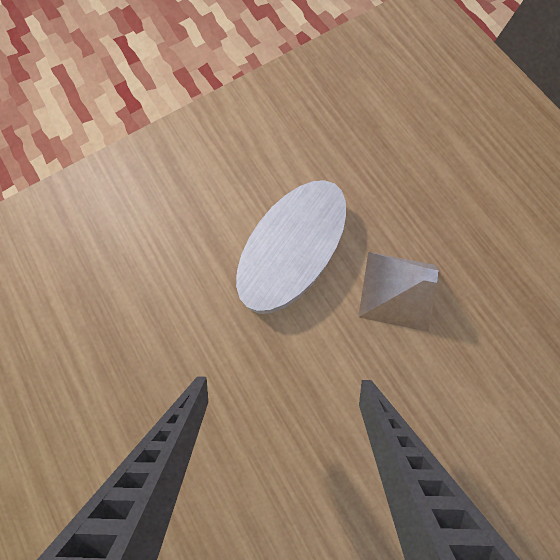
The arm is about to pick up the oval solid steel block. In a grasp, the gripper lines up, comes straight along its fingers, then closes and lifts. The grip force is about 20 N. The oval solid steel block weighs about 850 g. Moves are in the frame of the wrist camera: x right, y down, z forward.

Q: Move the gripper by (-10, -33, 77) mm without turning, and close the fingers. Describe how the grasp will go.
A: It slips out as the fingers close.

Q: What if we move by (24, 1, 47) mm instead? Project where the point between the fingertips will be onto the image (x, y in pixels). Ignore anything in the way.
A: (321, 362)

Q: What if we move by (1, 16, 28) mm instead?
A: (284, 401)

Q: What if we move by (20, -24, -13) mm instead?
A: (333, 344)

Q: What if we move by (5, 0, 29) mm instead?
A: (292, 371)

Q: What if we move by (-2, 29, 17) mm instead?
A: (278, 436)

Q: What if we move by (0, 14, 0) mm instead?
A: (283, 421)

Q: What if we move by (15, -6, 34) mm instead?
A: (309, 358)
